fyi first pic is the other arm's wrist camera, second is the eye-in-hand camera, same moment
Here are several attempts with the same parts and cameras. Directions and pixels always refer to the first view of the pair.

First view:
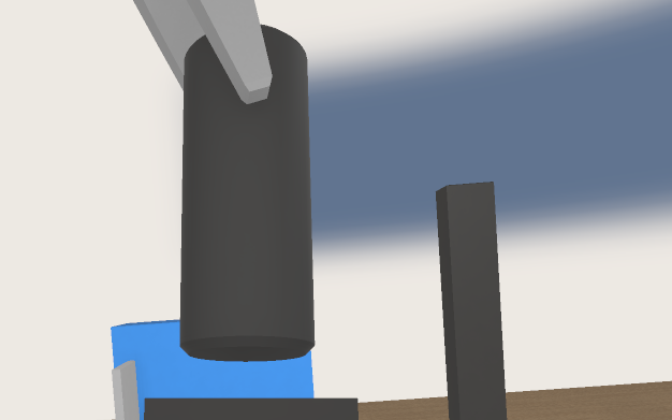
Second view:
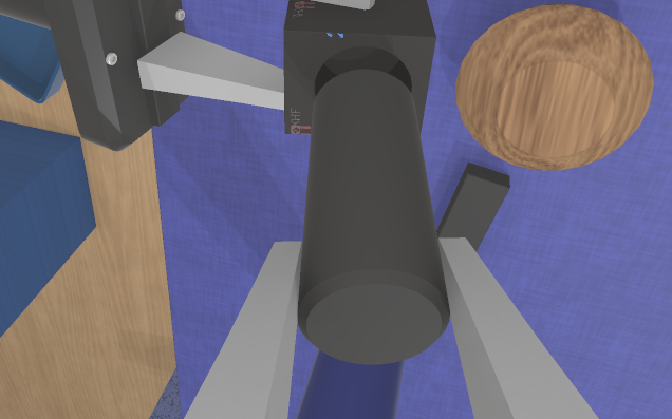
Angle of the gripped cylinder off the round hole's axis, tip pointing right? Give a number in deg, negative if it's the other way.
0

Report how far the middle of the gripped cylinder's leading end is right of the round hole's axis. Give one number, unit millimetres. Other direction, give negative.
-0.1

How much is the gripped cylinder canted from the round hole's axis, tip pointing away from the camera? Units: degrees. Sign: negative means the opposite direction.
0
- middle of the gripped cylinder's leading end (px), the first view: (246, 354)
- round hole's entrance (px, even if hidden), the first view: (247, 404)
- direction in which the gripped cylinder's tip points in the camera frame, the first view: [0.00, 0.98, -0.18]

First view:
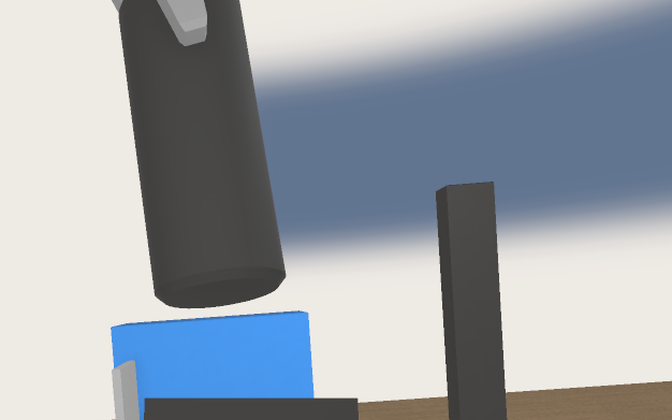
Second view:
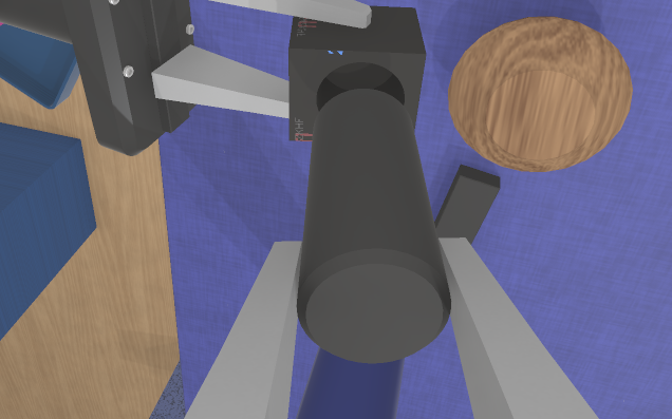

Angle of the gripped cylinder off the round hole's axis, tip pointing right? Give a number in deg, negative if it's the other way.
+8

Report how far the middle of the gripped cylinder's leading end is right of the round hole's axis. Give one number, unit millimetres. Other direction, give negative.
-6.0

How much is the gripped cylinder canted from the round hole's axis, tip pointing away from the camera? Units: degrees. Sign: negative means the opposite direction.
+1
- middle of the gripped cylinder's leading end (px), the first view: (221, 294)
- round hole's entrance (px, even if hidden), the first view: (247, 404)
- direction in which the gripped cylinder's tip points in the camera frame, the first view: [0.15, 0.97, -0.17]

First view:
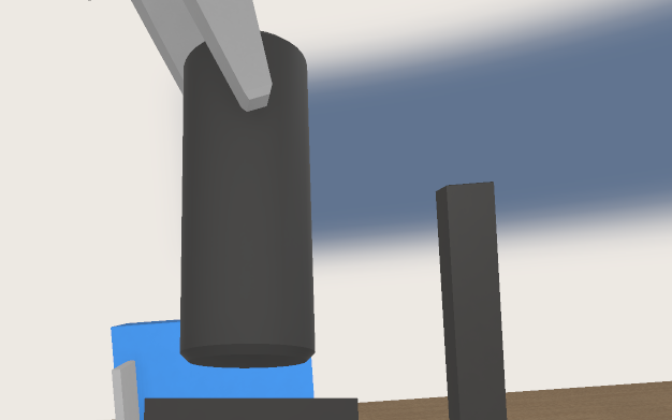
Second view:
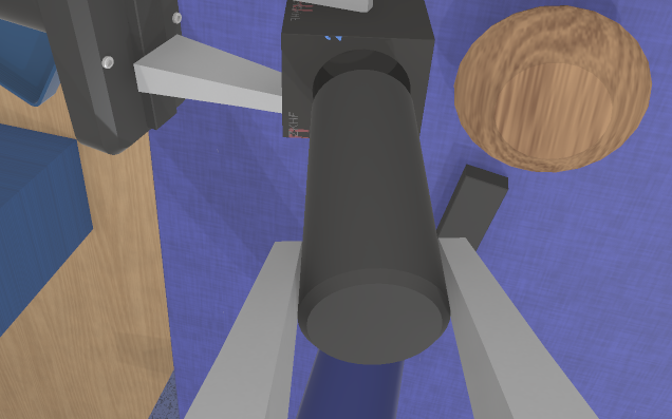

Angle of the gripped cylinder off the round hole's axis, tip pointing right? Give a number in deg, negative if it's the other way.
0

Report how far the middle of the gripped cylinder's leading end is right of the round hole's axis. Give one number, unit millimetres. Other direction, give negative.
0.0

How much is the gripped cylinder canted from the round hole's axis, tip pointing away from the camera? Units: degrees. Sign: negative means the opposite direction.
0
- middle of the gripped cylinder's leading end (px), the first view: (247, 361)
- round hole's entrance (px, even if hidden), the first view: (247, 404)
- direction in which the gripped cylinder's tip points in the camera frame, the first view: [0.00, 0.98, -0.18]
